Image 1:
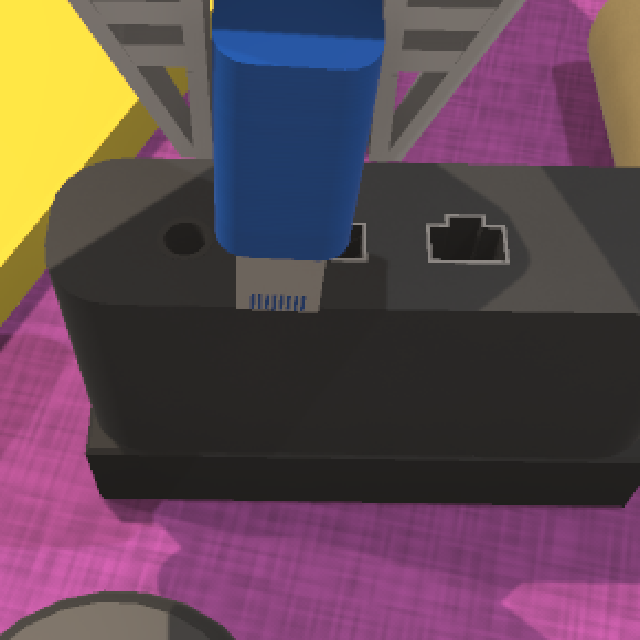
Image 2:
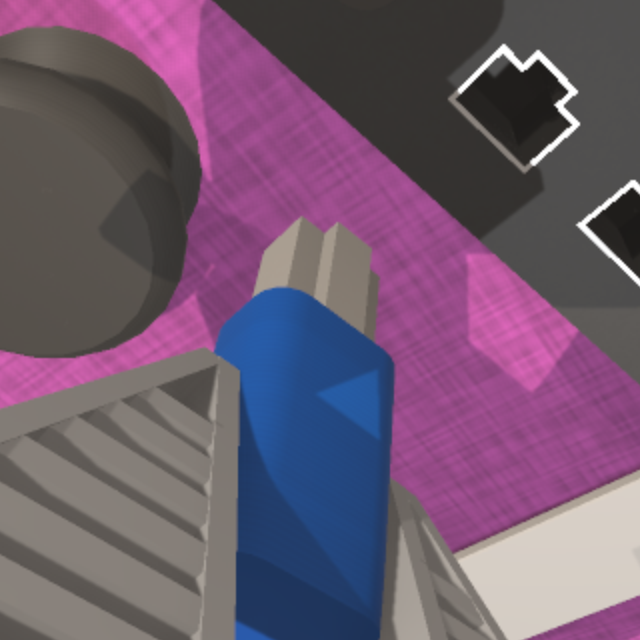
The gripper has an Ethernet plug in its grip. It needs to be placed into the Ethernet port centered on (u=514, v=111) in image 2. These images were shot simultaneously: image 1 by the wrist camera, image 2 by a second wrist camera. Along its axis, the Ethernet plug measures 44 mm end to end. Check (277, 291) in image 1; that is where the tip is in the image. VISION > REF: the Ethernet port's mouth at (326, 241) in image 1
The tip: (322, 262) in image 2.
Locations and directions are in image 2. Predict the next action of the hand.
Swing the Ethernet plug's rear end 3° to the right and 6° nearer to the camera, pivoting on its tip. Move the Ethernet plug 23.0 mm to the right and 9.5 mm nearer to the camera. Then slide it straight in.
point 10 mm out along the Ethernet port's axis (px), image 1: (329, 194)
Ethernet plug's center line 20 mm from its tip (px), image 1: (285, 193)
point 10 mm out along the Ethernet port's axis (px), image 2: (525, 145)
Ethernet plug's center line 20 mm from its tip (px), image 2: (301, 387)
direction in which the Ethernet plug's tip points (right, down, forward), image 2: [0.10, -0.68, 0.72]
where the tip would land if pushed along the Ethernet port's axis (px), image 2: (329, 204)
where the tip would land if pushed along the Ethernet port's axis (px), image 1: (277, 355)
